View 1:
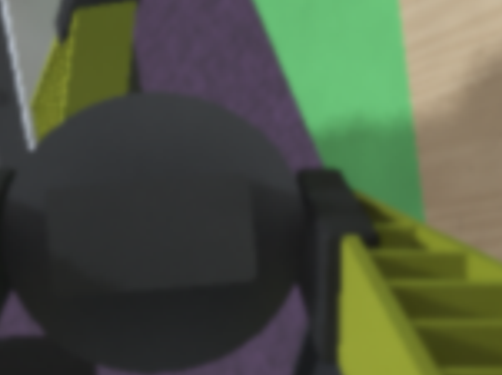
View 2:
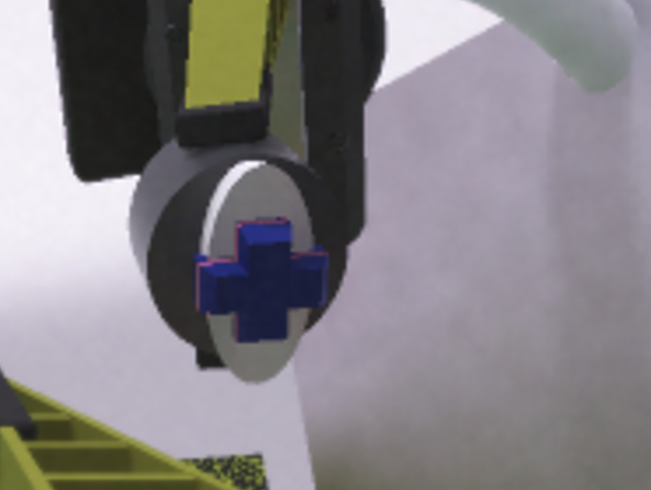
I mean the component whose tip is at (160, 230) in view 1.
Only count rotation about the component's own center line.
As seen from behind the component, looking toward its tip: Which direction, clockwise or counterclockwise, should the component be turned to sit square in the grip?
clockwise
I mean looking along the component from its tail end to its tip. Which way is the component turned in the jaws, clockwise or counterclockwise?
counterclockwise
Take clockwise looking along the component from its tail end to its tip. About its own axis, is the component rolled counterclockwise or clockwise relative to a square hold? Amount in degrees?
5° counterclockwise
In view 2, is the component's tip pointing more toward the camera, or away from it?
toward
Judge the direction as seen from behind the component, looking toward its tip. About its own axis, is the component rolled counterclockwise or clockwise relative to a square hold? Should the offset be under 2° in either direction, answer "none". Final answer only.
counterclockwise
